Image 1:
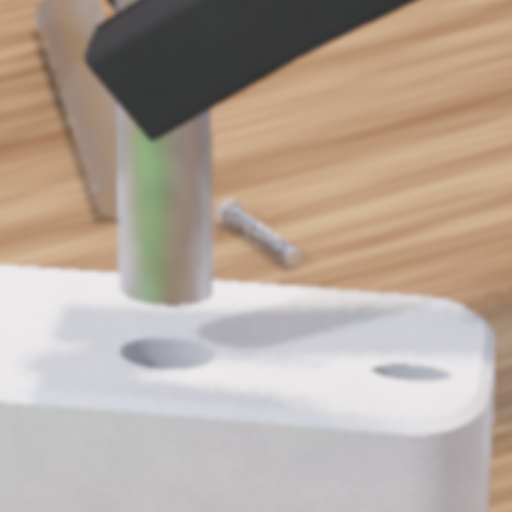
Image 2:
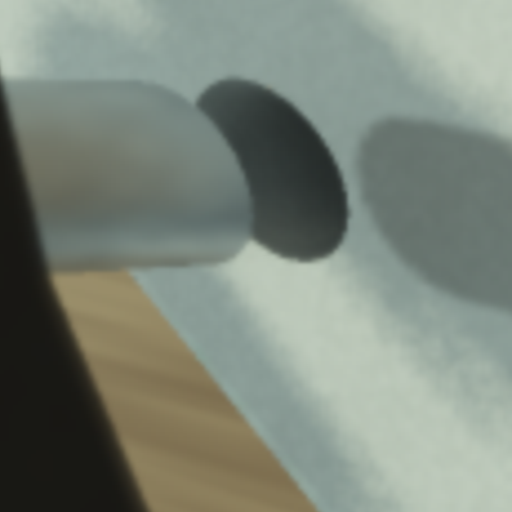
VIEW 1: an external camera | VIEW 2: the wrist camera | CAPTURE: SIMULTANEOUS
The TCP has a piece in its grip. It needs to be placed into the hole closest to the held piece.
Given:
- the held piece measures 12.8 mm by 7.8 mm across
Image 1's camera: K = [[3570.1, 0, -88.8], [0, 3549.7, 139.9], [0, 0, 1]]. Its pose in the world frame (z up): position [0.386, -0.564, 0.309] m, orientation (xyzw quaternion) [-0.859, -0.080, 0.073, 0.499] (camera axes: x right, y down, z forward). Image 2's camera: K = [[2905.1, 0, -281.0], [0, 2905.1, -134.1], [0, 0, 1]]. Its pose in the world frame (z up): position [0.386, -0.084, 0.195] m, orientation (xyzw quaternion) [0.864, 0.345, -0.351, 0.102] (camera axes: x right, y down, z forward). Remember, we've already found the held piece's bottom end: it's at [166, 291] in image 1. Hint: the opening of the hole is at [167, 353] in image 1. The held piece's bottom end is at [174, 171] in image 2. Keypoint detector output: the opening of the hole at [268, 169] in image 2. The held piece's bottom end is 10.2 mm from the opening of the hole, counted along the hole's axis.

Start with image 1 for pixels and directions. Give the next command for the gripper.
It's lined up and straight, so guide it straight in.

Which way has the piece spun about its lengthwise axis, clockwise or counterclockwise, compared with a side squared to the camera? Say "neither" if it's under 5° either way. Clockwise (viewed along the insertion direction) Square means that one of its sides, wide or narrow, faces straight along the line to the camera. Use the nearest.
clockwise
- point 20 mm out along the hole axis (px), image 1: [165, 229]
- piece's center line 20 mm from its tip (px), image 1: [165, 164]
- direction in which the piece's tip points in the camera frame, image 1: [0.05, 0.87, 0.49]
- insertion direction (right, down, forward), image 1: [0.05, 0.87, 0.49]
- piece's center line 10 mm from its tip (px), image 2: [74, 173]
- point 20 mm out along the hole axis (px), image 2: [76, 173]
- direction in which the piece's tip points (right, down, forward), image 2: [0.68, 0.07, 0.73]
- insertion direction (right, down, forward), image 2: [0.68, 0.07, 0.73]
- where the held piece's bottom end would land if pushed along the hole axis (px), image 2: [268, 169]
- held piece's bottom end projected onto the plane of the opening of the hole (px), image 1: [167, 353]
